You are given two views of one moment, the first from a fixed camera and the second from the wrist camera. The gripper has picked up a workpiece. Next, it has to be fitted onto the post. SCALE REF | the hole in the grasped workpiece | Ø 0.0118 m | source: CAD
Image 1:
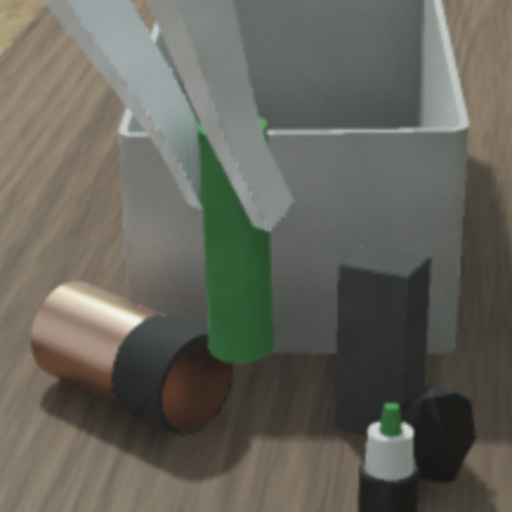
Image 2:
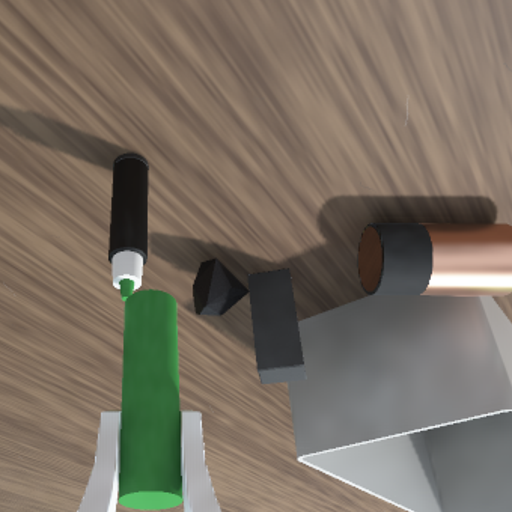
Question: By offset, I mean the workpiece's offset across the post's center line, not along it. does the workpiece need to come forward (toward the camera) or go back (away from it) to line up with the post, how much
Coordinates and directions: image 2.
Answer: back, 41 mm
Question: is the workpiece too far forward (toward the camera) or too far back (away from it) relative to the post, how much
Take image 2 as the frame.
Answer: too far forward, 41 mm
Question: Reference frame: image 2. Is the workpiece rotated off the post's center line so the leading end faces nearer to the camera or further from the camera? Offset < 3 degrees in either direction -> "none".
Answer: none
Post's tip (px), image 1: (391, 406)
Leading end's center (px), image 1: (241, 348)
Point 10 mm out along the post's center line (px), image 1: (393, 368)
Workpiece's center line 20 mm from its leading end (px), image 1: (238, 265)
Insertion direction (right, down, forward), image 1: [0.08, 0.88, 0.47]
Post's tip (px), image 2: (126, 299)
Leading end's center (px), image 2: (150, 303)
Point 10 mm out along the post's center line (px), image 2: (125, 323)
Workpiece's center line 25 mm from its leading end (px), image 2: (150, 389)
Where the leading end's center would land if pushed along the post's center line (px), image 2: (151, 224)
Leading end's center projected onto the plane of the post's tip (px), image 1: (242, 456)
